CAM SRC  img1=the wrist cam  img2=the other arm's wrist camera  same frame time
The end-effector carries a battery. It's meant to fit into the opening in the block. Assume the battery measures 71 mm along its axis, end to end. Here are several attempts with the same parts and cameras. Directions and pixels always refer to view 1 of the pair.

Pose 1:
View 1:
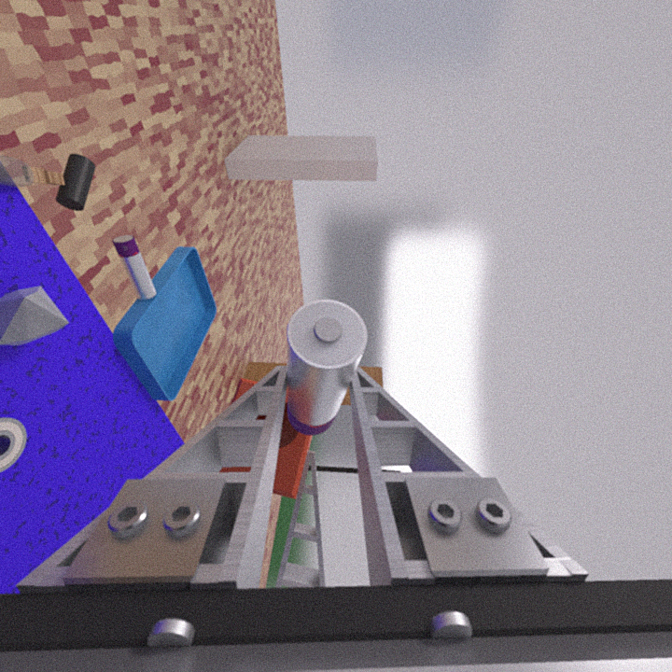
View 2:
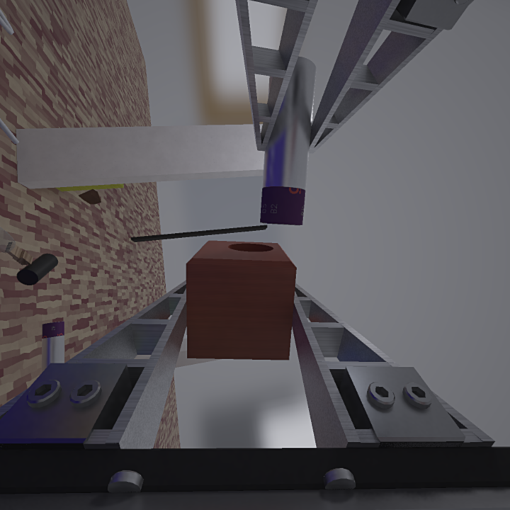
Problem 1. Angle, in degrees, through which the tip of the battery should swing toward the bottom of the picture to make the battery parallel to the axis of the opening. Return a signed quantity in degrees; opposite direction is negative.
-4

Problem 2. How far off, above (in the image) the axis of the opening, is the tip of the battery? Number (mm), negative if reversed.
3.6
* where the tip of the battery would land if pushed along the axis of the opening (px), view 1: (311, 416)
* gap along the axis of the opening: 10.8 mm

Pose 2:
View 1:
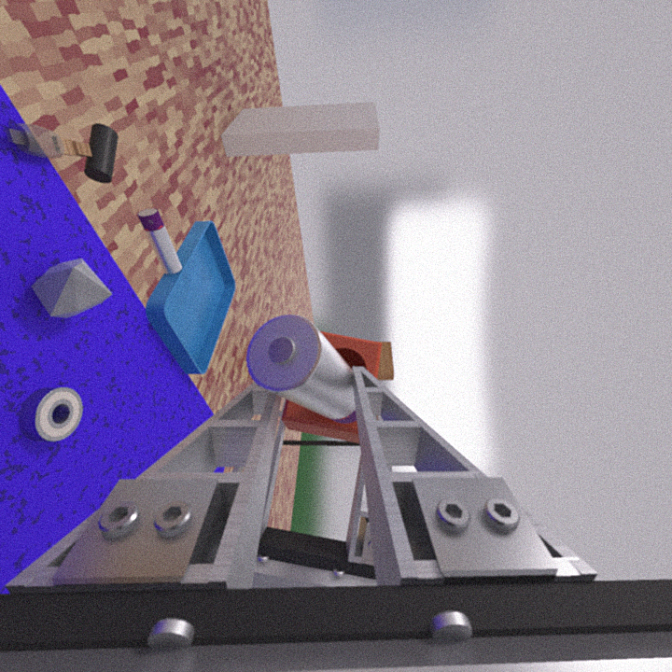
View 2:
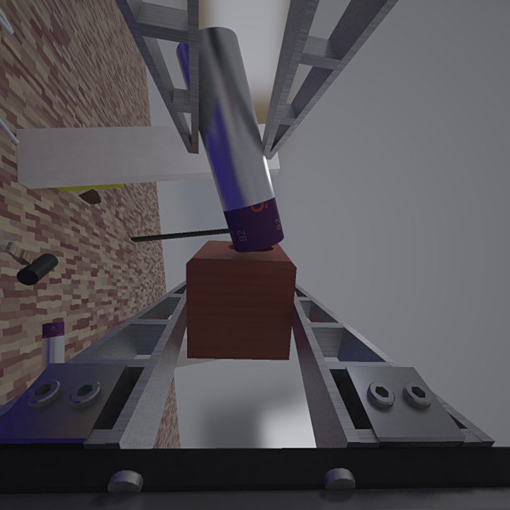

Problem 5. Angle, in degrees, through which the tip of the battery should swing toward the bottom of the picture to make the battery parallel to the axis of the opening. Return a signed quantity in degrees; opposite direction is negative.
1

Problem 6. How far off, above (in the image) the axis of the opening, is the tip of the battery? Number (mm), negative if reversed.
-15.4
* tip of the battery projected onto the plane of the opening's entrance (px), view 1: (345, 401)
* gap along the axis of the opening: 4.4 mm

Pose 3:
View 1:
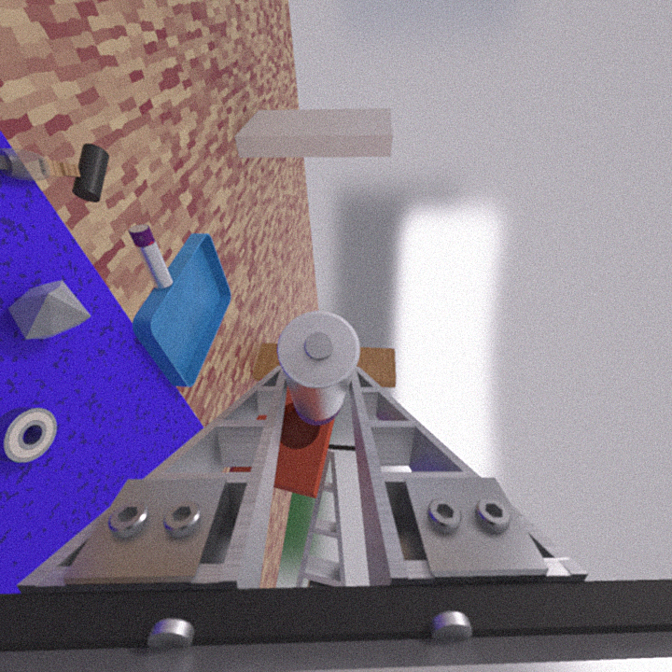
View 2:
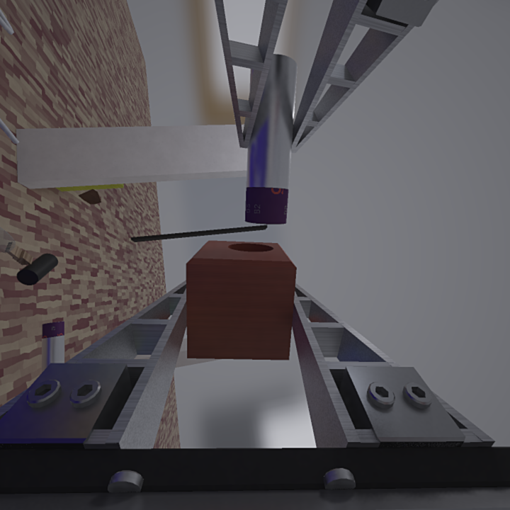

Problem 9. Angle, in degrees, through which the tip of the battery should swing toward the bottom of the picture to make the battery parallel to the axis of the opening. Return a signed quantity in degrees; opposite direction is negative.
0

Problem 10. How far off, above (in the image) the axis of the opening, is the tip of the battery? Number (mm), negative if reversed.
8.9
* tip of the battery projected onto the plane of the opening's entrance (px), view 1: (317, 405)
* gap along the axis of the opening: 11.0 mm
